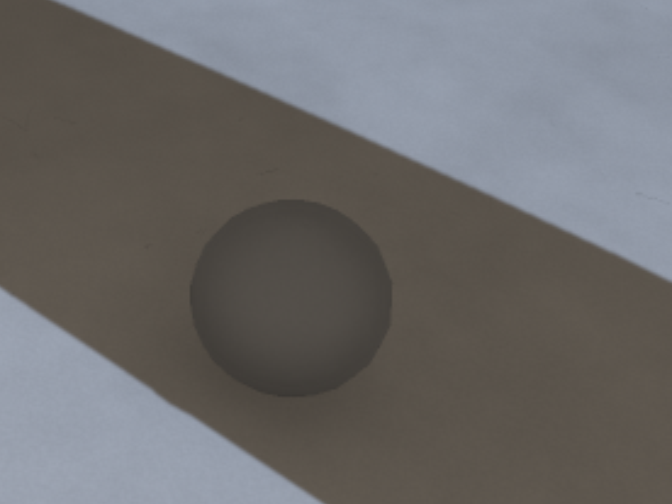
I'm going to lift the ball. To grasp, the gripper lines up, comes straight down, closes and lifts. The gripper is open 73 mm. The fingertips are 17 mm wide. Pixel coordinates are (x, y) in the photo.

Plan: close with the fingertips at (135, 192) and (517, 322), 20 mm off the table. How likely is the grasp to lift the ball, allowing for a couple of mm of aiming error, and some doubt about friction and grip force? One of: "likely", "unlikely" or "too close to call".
likely
